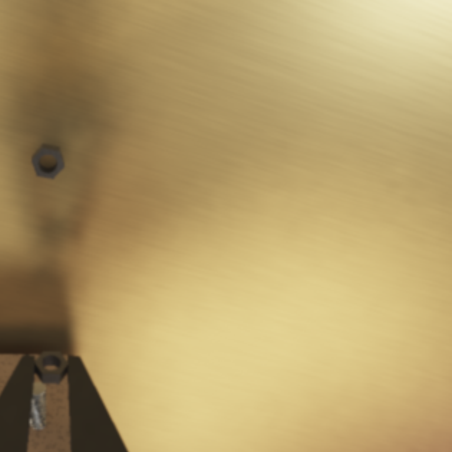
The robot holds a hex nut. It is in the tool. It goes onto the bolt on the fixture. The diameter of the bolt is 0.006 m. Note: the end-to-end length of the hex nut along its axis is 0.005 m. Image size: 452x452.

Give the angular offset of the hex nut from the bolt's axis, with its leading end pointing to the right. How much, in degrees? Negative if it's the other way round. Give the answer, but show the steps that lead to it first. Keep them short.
Leading end at (50, 372)
10 mm back along its center line: (52, 352)
If it were straight, that would be at (51, 351)
The difference has a component of 1.0 px to the right
At about 3.15 px/mm, that's 1.0 / 3.15 = 0.3 mm
Its back end leans asin(0.3 / 10) = 2° that way, so its leading end points to the left
Answer: -2
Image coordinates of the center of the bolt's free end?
(37, 388)
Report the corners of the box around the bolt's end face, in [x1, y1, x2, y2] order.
[29, 381, 45, 395]
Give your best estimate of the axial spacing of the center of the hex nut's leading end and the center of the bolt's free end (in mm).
7.8 mm
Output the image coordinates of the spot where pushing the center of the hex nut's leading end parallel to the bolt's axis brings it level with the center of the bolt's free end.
(50, 388)
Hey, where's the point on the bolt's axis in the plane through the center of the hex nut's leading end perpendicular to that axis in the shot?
(37, 372)
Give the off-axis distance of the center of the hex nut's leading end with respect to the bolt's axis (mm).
4.6 mm
